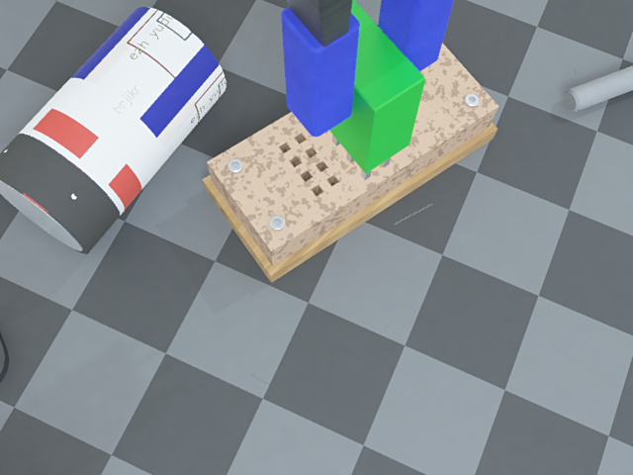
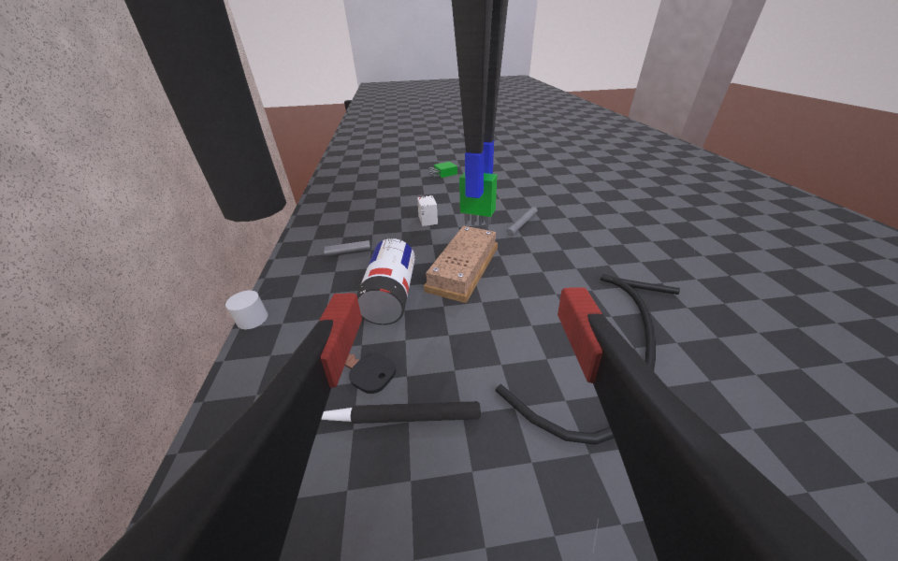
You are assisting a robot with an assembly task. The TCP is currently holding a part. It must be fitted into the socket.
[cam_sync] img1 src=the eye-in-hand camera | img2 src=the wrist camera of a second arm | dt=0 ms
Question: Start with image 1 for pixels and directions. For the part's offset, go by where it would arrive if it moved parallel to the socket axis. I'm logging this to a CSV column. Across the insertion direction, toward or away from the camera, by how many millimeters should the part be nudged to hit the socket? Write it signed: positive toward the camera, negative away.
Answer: -13
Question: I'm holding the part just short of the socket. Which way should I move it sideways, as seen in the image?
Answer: Left.
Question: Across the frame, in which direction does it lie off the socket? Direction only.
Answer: right
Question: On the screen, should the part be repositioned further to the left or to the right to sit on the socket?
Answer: It should be repositioned further to the left.
